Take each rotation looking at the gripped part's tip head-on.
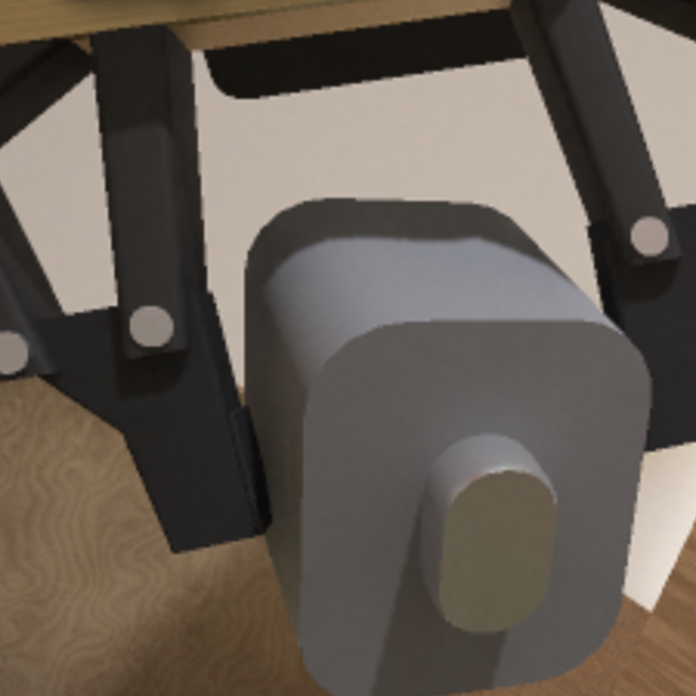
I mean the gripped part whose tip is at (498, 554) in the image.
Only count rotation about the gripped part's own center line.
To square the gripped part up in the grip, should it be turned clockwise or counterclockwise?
counterclockwise
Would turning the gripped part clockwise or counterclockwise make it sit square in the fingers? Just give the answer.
counterclockwise
